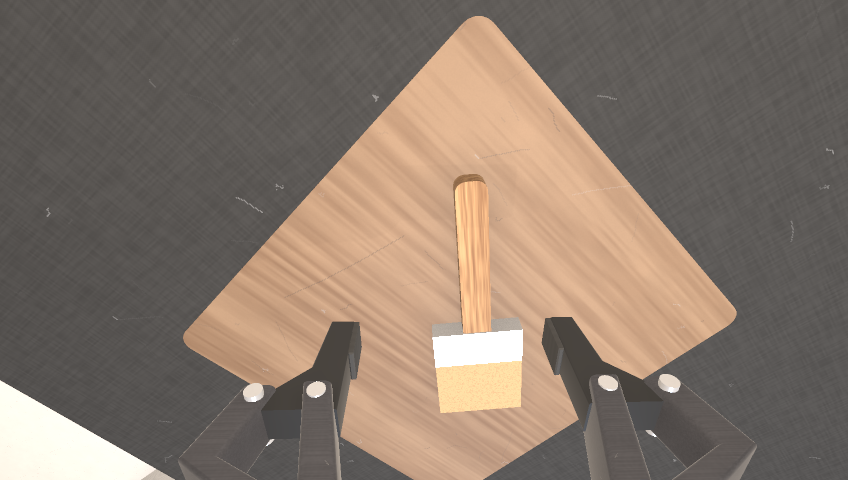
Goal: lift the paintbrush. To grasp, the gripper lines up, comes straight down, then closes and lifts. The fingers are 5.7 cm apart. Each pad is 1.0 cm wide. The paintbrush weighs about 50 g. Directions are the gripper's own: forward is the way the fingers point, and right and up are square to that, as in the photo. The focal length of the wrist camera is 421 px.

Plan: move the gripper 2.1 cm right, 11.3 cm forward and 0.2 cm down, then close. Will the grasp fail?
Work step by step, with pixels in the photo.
Open fingertips: (421, 202) and (524, 201)
Their height above the table: 0.8 cm
Way in: clear.
The fingers overlap it by 0.4 cm from their tips.
Width at the pads: 1.8 cm
Once gripped, the pads press on it head-on.
Weight: about 50 g
Center of mass: (476, 332), 9.4 cm horizontally from the middle of where it's gripped
The pads can hold that.
Answer: No

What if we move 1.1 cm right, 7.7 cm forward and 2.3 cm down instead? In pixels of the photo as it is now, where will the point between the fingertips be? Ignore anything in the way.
(460, 268)

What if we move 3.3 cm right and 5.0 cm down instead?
(538, 437)

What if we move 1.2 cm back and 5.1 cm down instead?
(451, 470)

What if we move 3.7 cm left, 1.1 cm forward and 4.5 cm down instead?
(349, 409)

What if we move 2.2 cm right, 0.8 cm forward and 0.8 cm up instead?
(519, 293)

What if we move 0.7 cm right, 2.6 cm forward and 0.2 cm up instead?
(466, 280)

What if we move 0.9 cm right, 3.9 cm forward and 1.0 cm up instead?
(467, 244)
